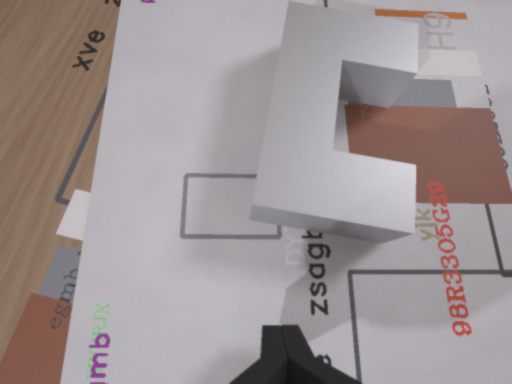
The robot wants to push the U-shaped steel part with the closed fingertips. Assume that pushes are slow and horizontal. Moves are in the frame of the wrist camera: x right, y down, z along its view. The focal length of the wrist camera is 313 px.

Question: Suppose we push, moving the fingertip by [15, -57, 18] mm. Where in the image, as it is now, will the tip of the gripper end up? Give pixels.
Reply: [308, 203]

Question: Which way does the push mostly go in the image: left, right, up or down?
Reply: up

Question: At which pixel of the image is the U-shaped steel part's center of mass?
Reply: [325, 119]

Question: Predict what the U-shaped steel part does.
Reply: It slides along with almost no turn.

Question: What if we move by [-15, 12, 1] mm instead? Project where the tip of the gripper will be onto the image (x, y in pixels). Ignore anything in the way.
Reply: [243, 373]
